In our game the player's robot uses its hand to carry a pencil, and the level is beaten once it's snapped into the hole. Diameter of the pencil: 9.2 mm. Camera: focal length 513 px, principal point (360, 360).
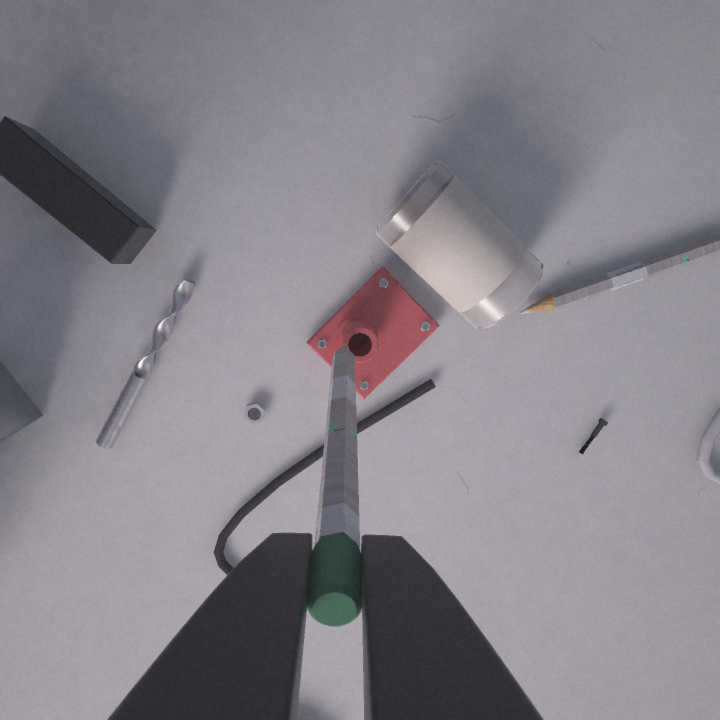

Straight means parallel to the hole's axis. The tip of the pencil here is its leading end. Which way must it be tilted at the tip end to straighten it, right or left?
left
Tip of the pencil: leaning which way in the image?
Right
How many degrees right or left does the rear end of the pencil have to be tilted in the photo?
2.1° right.
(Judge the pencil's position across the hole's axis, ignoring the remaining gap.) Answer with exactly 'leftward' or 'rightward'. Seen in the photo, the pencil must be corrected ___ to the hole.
rightward
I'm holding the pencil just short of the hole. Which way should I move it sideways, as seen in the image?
Right.
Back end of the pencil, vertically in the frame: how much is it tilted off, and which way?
9.0°, down
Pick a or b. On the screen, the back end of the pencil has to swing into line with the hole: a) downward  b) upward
b
